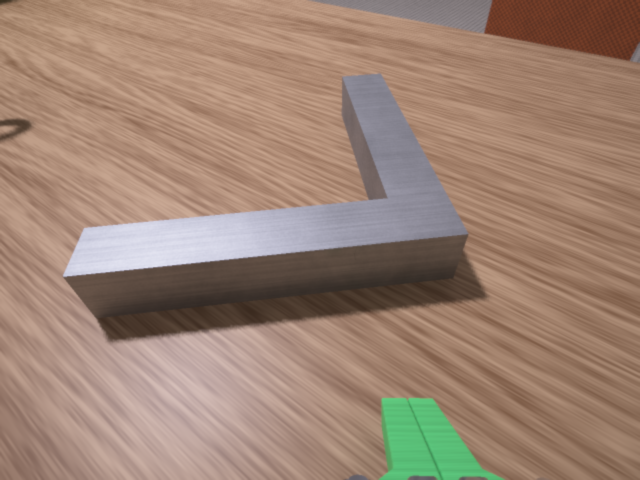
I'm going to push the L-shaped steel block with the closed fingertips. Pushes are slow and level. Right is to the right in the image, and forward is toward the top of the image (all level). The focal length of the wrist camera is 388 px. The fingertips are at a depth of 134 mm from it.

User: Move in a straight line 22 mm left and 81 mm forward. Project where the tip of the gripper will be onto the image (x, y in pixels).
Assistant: [337, 244]

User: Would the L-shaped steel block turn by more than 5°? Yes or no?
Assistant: No
